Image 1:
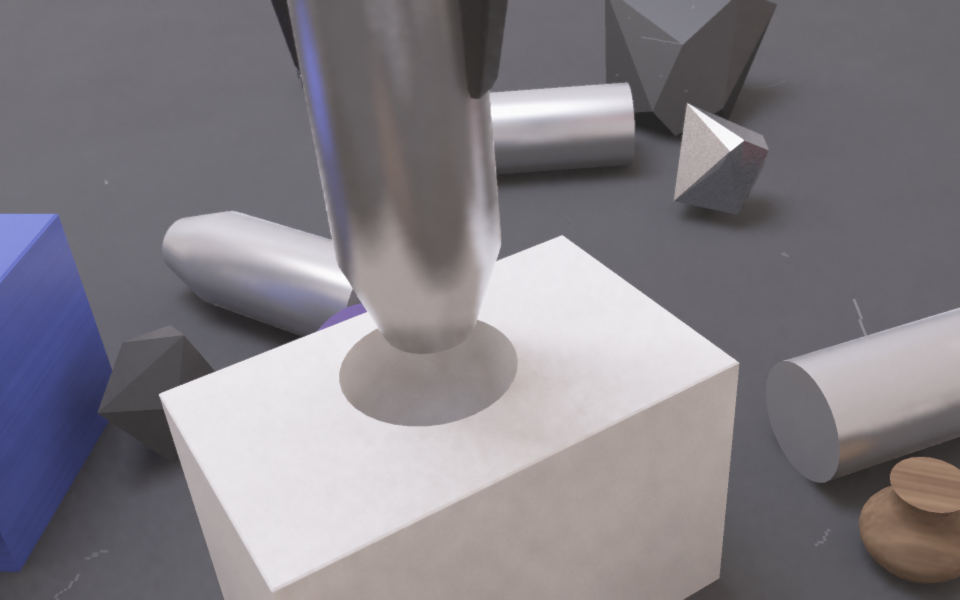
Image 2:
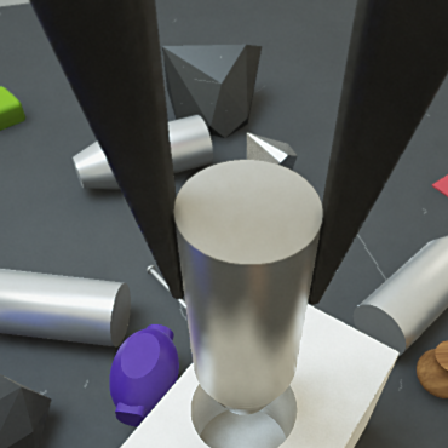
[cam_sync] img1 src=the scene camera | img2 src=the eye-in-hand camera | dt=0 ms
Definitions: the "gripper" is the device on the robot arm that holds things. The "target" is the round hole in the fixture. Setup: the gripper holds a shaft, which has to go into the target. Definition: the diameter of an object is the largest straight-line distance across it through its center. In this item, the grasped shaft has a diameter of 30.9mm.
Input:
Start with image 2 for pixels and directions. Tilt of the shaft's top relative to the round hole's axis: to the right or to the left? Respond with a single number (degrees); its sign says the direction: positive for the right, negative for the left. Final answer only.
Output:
0
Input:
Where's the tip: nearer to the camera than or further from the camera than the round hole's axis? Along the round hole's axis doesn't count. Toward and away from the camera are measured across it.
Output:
Further
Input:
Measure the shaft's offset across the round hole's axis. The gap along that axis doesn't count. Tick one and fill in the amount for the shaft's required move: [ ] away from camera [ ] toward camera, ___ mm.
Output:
Toward camera, 2.2 mm
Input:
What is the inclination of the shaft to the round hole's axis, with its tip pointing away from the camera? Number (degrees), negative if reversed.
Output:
1
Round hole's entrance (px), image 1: (428, 366)
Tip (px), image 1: (428, 324)
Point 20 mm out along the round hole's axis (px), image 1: (418, 283)
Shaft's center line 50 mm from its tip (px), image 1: (397, 88)
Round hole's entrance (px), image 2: (244, 406)
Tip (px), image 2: (244, 388)
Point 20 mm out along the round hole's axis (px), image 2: (245, 377)
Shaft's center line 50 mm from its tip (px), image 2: (246, 296)
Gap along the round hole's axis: 8.8 mm
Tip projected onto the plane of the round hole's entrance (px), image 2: (243, 400)
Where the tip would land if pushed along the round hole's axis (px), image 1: (433, 359)
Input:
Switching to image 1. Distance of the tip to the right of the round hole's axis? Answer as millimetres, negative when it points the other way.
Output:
1.1
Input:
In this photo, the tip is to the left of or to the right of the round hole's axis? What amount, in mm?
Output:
Right, 1.1 mm
